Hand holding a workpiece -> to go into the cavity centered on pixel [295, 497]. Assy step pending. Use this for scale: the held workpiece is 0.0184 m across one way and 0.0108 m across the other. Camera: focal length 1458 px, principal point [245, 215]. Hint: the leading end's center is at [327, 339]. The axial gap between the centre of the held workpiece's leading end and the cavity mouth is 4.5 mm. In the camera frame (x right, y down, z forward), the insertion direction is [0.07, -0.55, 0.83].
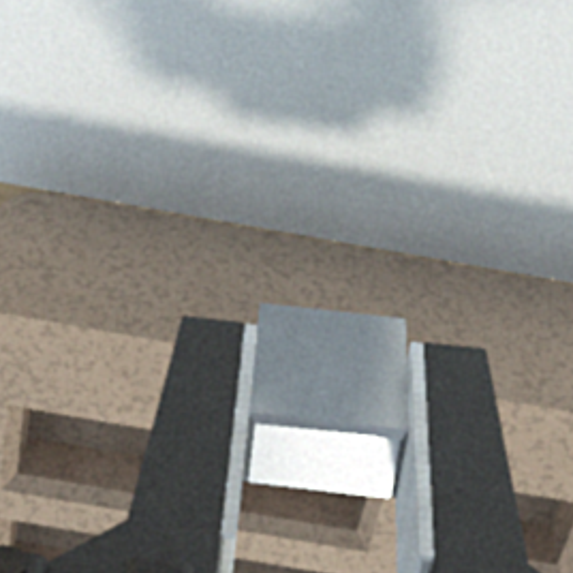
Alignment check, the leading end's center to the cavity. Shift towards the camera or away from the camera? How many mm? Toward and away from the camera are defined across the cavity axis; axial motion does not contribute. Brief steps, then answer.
Leading end at [327, 339], cavity at [295, 497]
Gap along the axis ≈ 4.5 mm
Pushed straight in, it lands at [328, 318]
Its miss has a component of 180.5 px towards the camera
Scale that way ≈ 5.54 px/mm
Offset = 180.5 / 5.54 = 32.6 mm
=> Away, 32.6 mm
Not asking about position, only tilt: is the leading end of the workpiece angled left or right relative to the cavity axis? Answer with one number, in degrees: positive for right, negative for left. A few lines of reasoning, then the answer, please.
Leading end at [327, 339]
20 mm back along its center line: [324, 445]
If it were straight, that would be at [324, 445]
The difference has a component of 0.0 px left
At about 8.56 px/mm, that's 0.0 / 8.56 = 0.0 mm
Its back end leans asin(0.0 / 20) = 0° that way
=> 0
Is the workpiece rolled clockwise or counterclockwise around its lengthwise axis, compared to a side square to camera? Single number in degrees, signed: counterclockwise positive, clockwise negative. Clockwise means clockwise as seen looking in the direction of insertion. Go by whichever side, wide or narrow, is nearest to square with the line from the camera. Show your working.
Across its leading end, its midline runs from [263, 332] to [392, 346]
Square to the camera, that would run from [263, 337] to [392, 342]
So it's rolled about 5° clockwise
=> -5
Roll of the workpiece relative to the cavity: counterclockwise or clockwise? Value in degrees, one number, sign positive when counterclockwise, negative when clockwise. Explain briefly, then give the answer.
Across its leading end, its midline runs from [263, 332] to [392, 346]
Matched to the cavity, that would run from [264, 328] to [391, 350]
So it's rolled about 5° counterclockwise
=> 5
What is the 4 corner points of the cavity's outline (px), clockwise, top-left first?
[232, 452], [375, 477], [357, 541], [218, 517]
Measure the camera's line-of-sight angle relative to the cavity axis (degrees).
44°
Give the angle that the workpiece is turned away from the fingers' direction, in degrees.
0°
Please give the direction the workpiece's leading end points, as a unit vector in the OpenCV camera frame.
[0.07, -0.55, 0.83]
